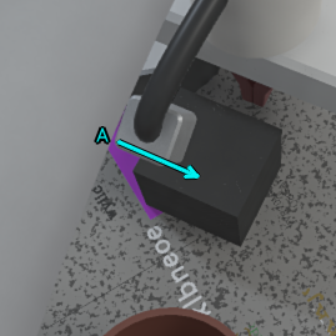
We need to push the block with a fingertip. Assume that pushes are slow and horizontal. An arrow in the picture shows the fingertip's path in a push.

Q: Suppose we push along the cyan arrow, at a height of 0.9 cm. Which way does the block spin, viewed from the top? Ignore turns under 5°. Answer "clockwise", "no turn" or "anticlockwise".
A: no turn
